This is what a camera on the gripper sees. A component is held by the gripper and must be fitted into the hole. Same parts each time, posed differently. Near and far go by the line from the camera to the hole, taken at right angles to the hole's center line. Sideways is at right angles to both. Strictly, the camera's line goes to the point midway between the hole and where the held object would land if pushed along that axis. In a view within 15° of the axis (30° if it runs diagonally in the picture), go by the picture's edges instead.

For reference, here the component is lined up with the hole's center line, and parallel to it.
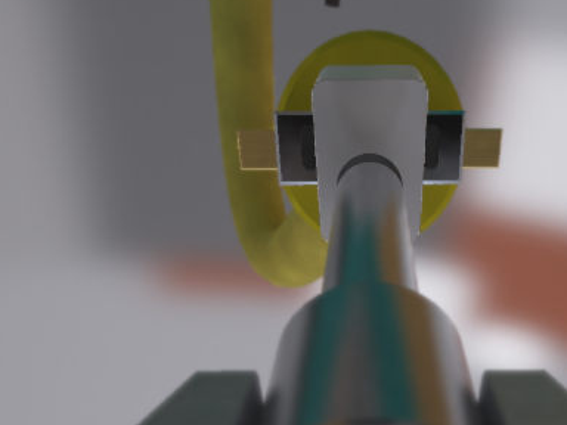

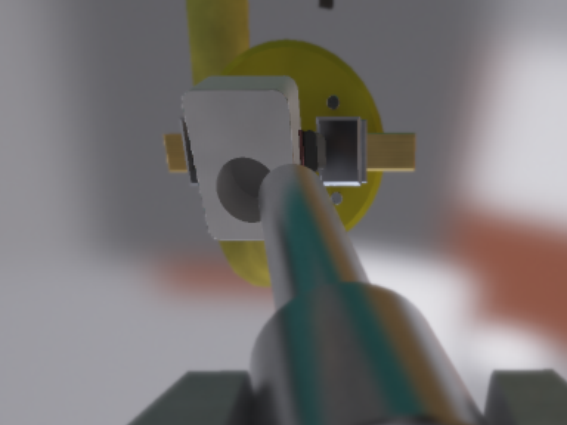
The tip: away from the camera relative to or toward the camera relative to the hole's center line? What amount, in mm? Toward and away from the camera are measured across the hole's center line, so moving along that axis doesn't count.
10 mm toward
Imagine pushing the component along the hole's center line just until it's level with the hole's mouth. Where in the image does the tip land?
[299, 176]
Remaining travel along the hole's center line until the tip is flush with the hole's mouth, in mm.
16 mm

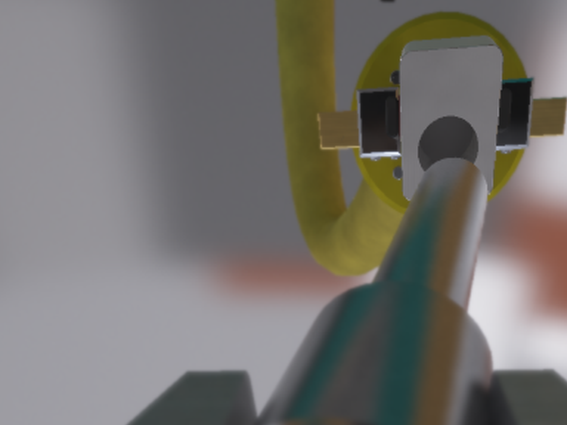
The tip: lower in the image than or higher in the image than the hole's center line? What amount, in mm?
2 mm lower
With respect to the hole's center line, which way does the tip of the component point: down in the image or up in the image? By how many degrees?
1° up
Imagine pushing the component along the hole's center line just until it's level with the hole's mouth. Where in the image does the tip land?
[448, 156]
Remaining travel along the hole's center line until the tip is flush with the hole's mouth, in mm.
Unclear from nearly end-on: about 16 to 33 mm. A side view would help.

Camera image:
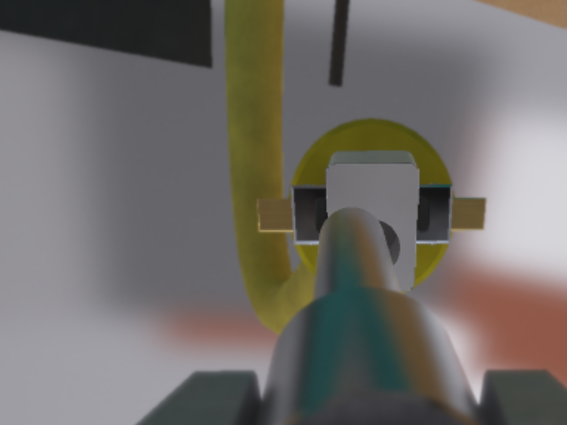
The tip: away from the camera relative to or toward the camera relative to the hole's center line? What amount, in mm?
8 mm toward
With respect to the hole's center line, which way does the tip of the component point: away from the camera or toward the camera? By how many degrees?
2° away
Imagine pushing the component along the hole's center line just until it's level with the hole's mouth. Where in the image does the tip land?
[353, 216]
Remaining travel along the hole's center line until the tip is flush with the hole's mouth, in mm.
22 mm

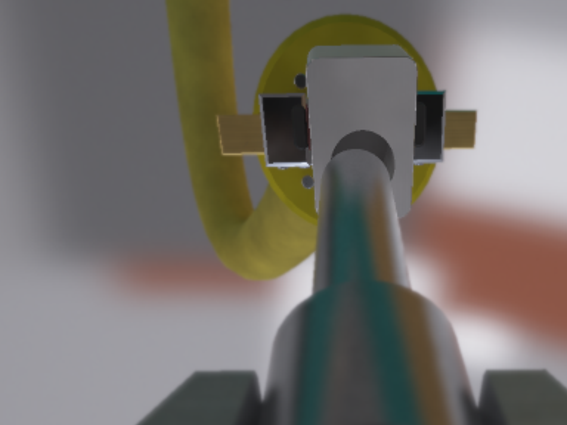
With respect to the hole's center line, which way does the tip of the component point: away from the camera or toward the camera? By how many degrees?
1° toward
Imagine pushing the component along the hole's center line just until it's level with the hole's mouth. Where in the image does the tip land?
[352, 166]
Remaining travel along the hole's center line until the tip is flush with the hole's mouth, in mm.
13 mm
